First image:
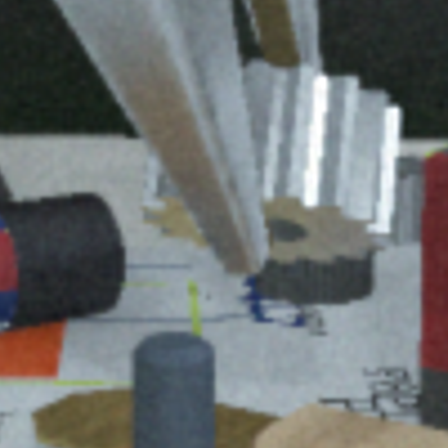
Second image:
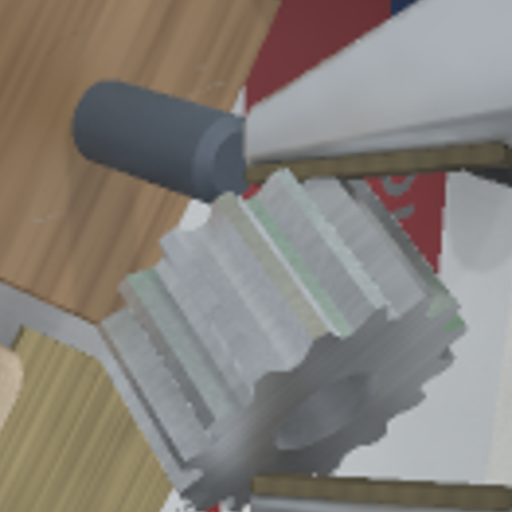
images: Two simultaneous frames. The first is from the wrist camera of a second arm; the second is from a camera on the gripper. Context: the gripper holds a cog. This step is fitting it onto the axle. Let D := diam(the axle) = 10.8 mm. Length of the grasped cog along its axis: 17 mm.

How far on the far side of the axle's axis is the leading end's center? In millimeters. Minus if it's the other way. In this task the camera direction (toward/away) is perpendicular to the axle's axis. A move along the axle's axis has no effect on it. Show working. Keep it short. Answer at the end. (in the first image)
The first image: leading end at [264, 228], axle at [173, 340]
The second image: leading end at [239, 281], axle at [236, 164]
Let g be the gap along the axis, d the offset away from the first image's camera, and s the offset to the right in the first image
s ≈ 11.7 mm
In the first image it looks 14.2 mm out along the axis: 0.95 g + 0.3 d - 0.01 s = 14.2
In the second image it looks 11.3 mm across the axis (down is positive): 0.93 d + 0.38 s = 11.3
Solving: g = 12.7 mm, d = 7.4 mm
Answer: 7.4
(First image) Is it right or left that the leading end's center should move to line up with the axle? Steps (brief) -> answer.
Leading end at [264, 228], axle at [173, 340]
Gap along the axis ≈ 12.7 mm
Pushed straight on, it lands at [263, 323]
Its miss has a component of 90.1 px right
Scale that way ≈ 7.69 px/mm
Offset = 90.1 / 7.69 = 11.7 mm
Answer: left
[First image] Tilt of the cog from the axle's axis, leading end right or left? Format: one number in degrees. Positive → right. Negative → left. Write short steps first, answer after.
Leading end at [264, 228]
10 mm back along its center line: [272, 156]
If it were straight, that would be at [265, 153]
The difference has a component of 8.4 px right
At about 7.53 px/mm, that's 8.4 / 7.53 = 1.1 mm
Its rear end leans asin(1.1 / 10) = 6° that way, so its leading end points left
Answer: -6
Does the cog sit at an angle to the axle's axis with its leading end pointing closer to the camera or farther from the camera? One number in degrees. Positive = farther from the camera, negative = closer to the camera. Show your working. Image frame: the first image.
If it were straight, the cog would be seen about 76° from end-on
It's seen about 105° from end-on
Its rear end leans 105 - 76 = 29° farther from the camera, so its leading end points closer to the camera
Answer: -29
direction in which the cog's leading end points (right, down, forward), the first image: [-0.10, 0.91, -0.41]
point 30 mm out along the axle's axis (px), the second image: [448, 238]
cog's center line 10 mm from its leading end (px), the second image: [289, 355]
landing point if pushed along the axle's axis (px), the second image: [157, 247]
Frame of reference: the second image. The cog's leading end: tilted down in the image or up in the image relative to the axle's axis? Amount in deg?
29 degrees up
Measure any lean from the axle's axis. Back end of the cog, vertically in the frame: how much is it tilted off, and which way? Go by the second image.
29°, down
